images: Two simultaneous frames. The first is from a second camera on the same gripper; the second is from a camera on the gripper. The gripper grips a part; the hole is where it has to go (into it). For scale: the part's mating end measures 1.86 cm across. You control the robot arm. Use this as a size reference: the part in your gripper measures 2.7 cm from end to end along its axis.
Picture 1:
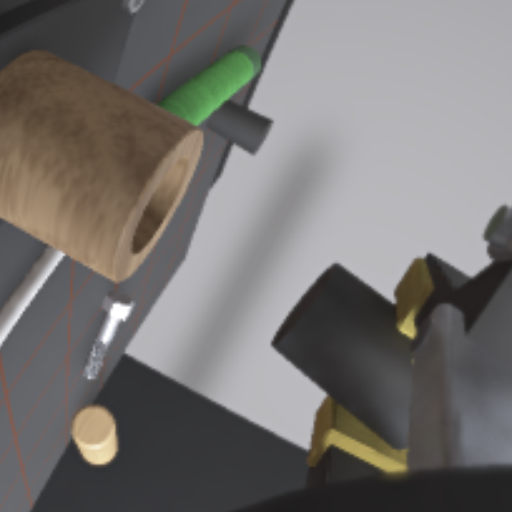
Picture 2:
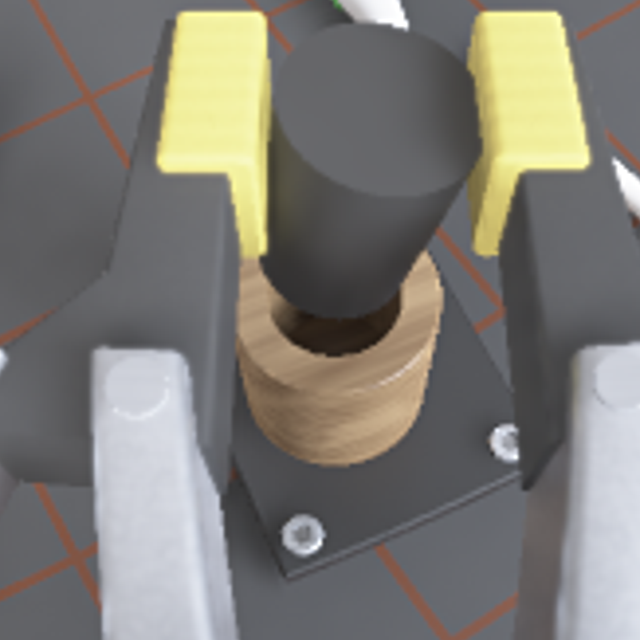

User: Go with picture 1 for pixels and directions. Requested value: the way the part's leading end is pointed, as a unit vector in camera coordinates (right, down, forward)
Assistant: [-0.77, -0.60, -0.22]
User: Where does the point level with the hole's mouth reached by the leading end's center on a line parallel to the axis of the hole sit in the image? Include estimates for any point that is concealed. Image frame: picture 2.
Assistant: (333, 355)
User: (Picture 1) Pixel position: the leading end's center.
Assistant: (303, 303)
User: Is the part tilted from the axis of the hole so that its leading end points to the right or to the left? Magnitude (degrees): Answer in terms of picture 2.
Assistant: Left, 9.7 deg
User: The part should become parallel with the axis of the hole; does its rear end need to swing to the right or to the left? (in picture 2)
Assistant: Left
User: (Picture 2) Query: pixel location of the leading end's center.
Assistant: (333, 249)
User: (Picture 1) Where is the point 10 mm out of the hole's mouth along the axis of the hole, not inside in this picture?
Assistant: (209, 232)
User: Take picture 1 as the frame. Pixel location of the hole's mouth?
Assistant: (160, 206)
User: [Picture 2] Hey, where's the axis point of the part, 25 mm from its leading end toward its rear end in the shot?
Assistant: (379, 116)
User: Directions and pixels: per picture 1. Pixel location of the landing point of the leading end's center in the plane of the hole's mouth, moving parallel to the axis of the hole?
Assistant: (142, 215)
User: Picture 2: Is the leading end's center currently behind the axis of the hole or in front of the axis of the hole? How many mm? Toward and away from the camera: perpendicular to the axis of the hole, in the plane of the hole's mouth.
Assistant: In front, 9.5 mm
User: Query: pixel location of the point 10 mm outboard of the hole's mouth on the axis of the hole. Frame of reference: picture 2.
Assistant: (334, 261)
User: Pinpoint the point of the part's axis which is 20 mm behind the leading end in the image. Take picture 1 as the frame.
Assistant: (397, 378)
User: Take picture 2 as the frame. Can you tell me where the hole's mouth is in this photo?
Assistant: (334, 294)
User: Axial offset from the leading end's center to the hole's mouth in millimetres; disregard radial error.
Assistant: 29.8 mm
